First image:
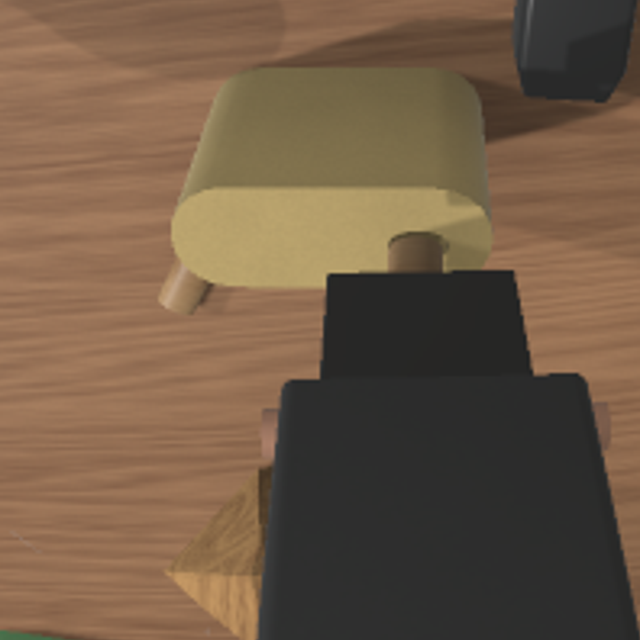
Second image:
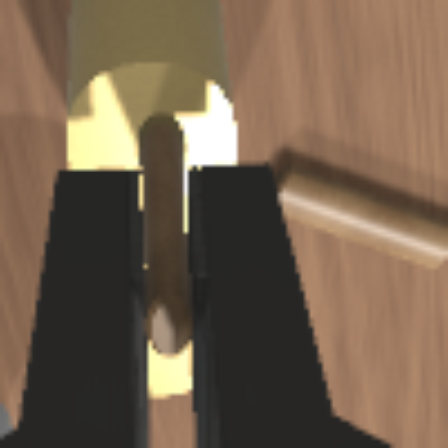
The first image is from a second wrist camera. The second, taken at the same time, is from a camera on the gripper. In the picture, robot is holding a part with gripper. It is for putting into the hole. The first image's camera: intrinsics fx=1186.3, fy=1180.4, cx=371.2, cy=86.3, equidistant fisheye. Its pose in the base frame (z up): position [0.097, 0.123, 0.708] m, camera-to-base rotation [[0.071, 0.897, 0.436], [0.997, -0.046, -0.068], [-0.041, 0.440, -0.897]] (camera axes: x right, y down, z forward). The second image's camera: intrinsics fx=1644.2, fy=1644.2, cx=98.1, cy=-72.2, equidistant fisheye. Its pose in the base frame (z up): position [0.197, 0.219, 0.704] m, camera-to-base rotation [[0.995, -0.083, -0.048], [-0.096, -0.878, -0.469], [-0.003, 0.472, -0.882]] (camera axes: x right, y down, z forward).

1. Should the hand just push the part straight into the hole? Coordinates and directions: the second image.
Yes. It's lined up and straight, so guide it straight in.
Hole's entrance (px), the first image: [418, 246]
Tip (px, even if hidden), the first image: [415, 246]
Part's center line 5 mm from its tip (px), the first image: [415, 266]
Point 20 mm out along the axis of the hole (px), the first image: [417, 330]
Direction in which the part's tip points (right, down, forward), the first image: [0.04, -0.44, 0.90]
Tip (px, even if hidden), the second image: [161, 151]
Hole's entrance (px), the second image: [161, 148]
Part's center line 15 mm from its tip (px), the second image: [165, 241]
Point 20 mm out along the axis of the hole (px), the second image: [167, 270]
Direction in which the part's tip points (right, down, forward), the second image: [0.01, -0.47, 0.88]
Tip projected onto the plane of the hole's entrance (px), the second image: [161, 150]
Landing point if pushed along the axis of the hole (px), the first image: [415, 246]
